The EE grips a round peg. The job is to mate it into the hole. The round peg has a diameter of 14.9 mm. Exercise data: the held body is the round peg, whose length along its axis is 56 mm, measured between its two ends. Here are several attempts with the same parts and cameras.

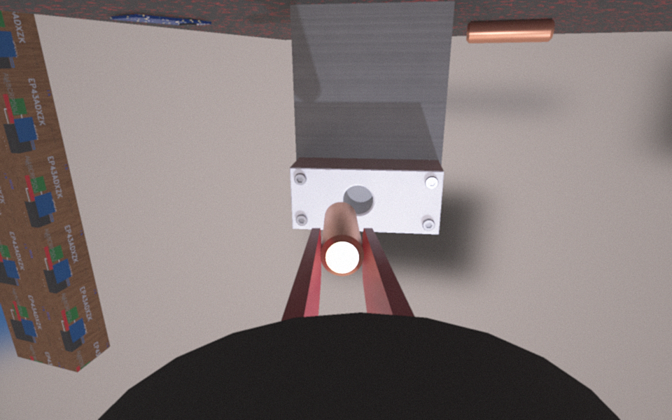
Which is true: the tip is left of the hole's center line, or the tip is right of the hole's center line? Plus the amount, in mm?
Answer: 6.1 mm left
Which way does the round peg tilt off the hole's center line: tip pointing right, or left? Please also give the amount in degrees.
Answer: 5° left
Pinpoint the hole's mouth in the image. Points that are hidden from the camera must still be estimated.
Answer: [357, 200]
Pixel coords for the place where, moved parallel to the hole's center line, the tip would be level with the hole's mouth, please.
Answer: [344, 204]
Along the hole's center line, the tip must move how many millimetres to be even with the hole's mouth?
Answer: 17.8 mm

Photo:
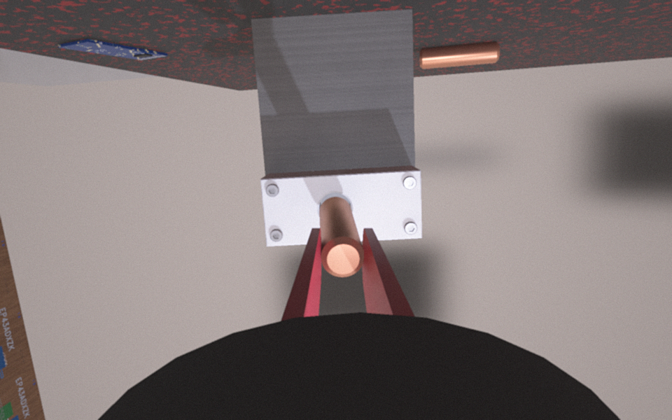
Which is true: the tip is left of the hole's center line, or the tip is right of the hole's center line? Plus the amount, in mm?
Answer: 0.1 mm right
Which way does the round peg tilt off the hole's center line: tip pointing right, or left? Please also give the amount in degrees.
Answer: 3° left
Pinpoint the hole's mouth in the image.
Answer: [335, 208]
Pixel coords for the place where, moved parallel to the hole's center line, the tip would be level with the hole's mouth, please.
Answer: [335, 209]
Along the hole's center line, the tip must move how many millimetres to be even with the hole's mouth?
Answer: Can't tell exactly when looking along the axis: about 0 to 9 mm. A side view would settle it.
